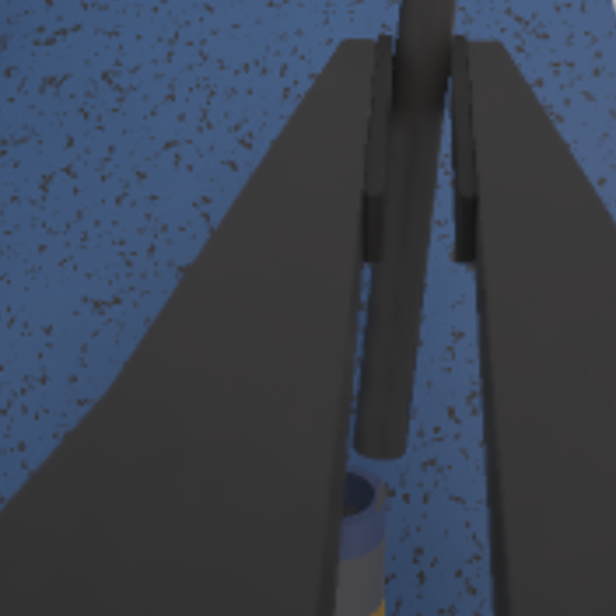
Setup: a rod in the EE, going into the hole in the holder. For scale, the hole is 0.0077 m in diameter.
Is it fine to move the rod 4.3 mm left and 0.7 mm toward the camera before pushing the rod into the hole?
Not yet. Swing the rod's tail end 6 degrees left and 8 degrees toward the camera, pivoting on its tip. Then make that move, and guide it straight in.
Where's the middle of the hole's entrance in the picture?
[338, 494]
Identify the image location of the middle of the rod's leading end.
[379, 447]
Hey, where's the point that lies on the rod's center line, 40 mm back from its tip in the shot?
[420, 77]
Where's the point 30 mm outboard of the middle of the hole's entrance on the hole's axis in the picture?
[338, 233]
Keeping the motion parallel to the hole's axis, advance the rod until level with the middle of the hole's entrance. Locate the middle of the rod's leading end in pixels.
[379, 489]
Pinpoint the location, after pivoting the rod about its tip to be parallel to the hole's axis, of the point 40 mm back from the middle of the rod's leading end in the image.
[381, 90]
